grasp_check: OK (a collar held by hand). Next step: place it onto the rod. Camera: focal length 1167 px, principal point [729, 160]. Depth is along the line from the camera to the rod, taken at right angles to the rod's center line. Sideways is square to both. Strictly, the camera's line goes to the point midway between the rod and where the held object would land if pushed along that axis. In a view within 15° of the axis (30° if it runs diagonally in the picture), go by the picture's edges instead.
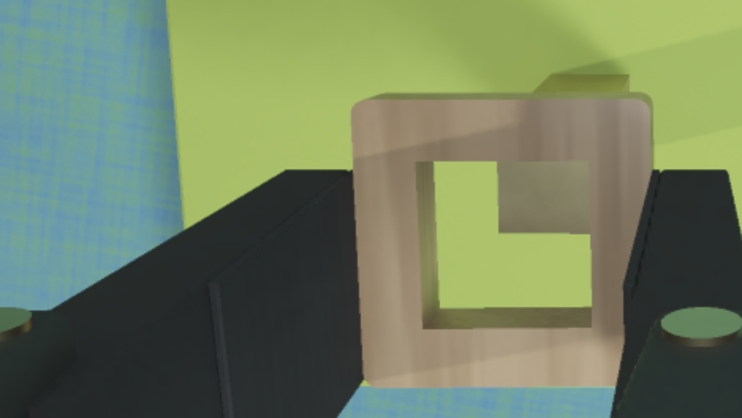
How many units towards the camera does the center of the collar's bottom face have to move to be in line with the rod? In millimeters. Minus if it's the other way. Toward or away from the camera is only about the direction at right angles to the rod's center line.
5
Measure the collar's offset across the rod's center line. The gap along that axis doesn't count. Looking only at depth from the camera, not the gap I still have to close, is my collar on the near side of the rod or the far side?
It's on the far side.
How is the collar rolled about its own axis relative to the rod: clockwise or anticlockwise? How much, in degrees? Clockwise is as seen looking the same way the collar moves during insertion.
anticlockwise, 1°
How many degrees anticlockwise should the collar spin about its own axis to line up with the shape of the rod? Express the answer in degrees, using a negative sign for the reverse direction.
-1
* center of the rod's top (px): [551, 181]
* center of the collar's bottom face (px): [517, 229]
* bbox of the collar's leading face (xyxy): [371, 91, 656, 363]
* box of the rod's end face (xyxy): [496, 128, 605, 234]
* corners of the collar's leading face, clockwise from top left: [371, 92], [653, 91], [656, 360], [384, 363]
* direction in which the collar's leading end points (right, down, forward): [-0.02, -0.15, 0.99]
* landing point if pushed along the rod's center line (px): [525, 216]
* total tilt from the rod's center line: 3°
